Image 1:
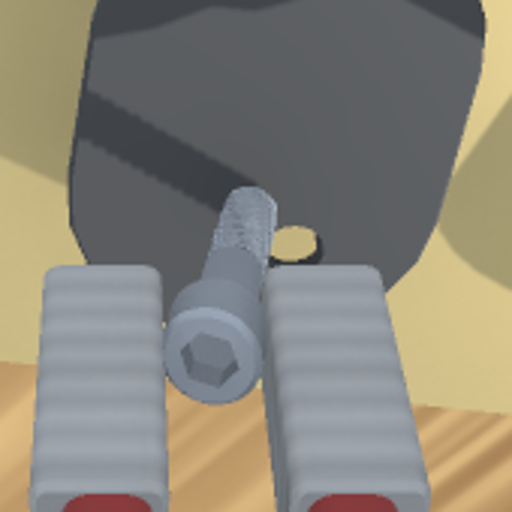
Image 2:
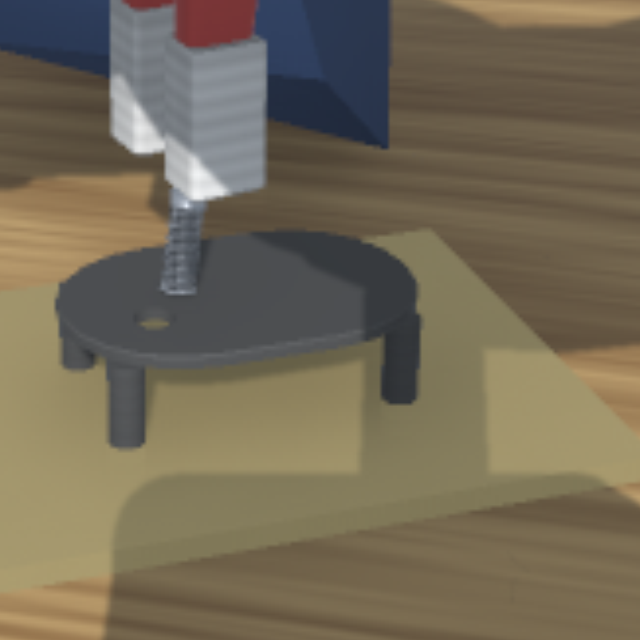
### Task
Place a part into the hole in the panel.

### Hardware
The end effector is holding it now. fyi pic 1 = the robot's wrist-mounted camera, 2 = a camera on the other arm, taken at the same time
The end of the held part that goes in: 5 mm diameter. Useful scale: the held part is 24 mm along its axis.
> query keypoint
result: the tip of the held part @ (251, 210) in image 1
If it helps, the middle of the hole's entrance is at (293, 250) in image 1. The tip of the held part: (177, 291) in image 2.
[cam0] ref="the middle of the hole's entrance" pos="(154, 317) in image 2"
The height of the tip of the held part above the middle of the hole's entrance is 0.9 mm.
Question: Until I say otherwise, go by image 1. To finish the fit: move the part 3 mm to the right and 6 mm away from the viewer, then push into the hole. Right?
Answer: No. Swing the part's back end 10° to the right and 16° away from the viewer, pivoting on its leading end. Then make that move, and slide it straight in.
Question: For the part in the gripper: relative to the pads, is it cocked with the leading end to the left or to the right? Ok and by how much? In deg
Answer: 12° right
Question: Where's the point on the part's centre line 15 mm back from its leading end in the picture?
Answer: (227, 295)
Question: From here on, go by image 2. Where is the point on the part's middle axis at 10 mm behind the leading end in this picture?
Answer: (186, 217)
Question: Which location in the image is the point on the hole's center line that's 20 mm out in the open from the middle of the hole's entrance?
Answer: (153, 178)
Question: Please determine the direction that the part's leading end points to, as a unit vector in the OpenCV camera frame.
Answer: [-0.11, 0.97, 0.20]
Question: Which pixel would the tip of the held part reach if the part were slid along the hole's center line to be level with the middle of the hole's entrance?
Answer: (177, 297)
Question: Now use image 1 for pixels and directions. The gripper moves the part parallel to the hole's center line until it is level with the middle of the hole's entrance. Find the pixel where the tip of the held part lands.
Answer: (250, 204)
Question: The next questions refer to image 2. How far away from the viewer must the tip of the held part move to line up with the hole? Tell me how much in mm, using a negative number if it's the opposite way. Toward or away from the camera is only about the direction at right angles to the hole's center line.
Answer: -6
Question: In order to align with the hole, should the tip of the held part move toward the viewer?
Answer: yes
